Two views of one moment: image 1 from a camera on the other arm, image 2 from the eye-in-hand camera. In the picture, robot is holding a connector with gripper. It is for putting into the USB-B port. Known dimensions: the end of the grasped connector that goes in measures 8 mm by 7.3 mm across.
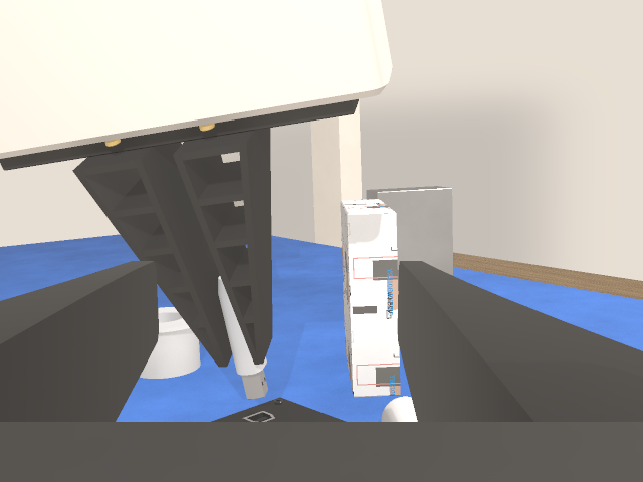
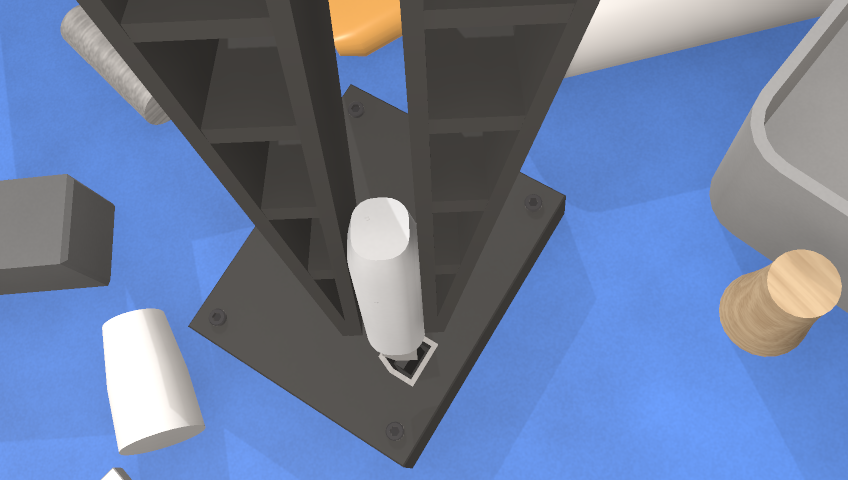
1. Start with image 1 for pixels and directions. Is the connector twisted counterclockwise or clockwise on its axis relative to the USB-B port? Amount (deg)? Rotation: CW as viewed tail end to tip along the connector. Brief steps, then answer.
Across its tip, its midline runs from [250, 394] to [266, 393]
Matched to the USB-B port, that would run from [253, 391] to [263, 396]
So it's rolled about 35° counterclockwise
Final answer: counterclockwise, 35 deg
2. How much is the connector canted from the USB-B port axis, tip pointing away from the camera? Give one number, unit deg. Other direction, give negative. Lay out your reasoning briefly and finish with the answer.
If it were straight, the connector would be seen about 70° from end-on
It's seen about 63° from end-on
Its tail end leans 70 - 63 = 7° toward the camera, so its tip points away from the camera
Final answer: 7
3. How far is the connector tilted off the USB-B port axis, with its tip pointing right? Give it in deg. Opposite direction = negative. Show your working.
Tip at [258, 393]
20 mm back along its center line: [248, 350]
If it were straight, that would be at [255, 347]
The difference has a component of 7.8 px left
At about 2.46 px/mm, that's 7.8 / 2.46 = 3.2 mm
Its tail end leans asin(3.2 / 20) = 9° that way, so its tip points right
Final answer: 9
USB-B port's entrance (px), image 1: [260, 417]
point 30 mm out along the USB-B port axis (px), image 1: [257, 347]
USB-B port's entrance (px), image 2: [406, 353]
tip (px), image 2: [399, 342]
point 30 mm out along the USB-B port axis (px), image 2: [381, 330]
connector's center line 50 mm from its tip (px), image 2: [381, 237]
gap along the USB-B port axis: 10.4 mm
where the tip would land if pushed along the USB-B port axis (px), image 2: [407, 350]
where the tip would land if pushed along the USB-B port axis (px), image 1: [259, 418]
